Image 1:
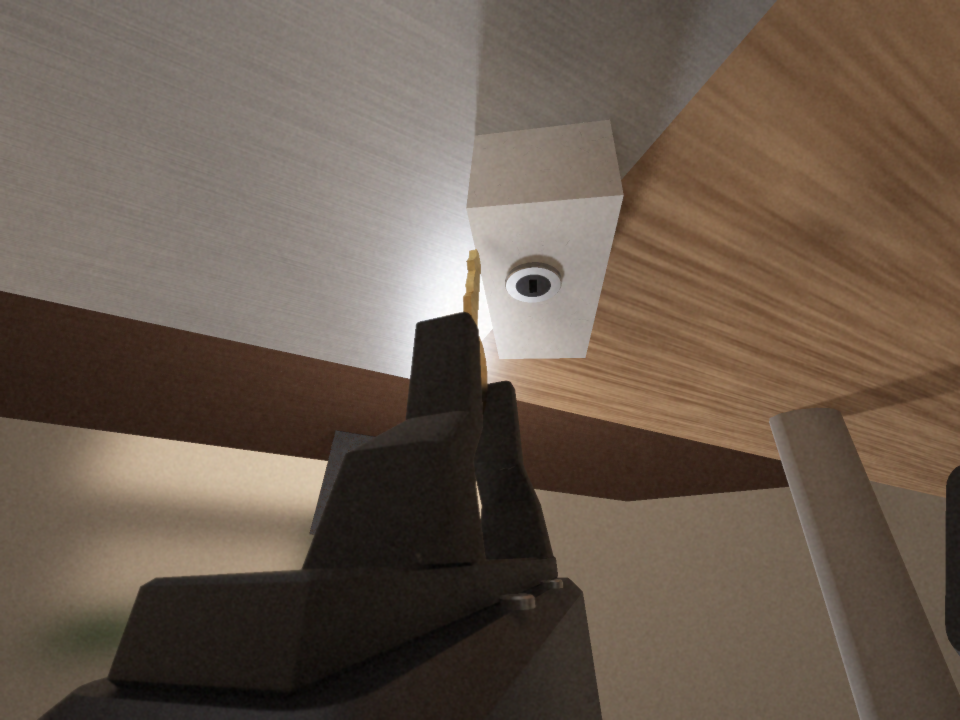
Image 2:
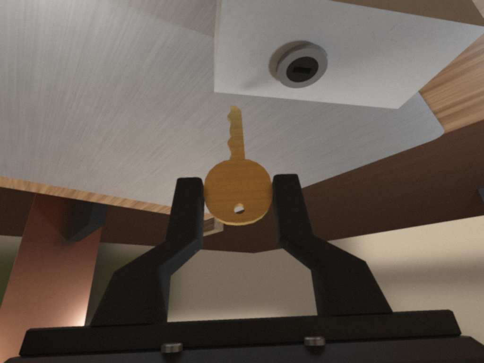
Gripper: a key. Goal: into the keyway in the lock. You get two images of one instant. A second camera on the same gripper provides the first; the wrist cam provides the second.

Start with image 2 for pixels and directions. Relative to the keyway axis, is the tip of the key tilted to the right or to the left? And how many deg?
2° left
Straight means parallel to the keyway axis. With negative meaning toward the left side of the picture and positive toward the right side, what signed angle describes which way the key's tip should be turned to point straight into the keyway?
+2°
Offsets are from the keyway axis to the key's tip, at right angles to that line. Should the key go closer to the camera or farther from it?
Closer
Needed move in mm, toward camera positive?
7.7 mm
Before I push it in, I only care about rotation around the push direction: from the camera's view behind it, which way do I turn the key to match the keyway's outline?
Clockwise
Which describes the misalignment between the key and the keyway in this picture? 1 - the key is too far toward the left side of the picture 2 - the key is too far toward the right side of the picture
1
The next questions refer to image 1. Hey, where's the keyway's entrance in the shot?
(533, 286)
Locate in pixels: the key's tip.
(474, 252)
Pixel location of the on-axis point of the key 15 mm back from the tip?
(471, 291)
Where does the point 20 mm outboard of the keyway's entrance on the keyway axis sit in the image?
(533, 331)
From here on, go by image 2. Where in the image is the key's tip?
(232, 107)
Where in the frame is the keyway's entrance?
(302, 70)
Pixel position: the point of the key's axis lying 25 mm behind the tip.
(235, 156)
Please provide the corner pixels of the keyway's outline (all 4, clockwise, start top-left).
(294, 66), (312, 68), (309, 74), (292, 72)
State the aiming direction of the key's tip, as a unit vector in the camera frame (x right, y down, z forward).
[-0.06, -0.91, 0.40]
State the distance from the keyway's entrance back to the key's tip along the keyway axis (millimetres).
7.4
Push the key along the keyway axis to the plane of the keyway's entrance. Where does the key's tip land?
(232, 94)
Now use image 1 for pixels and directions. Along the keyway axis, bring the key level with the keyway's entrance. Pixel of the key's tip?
(475, 234)
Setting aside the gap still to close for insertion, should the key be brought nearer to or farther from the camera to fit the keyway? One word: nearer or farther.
farther
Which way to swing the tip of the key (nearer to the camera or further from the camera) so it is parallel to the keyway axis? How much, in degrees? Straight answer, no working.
1° further
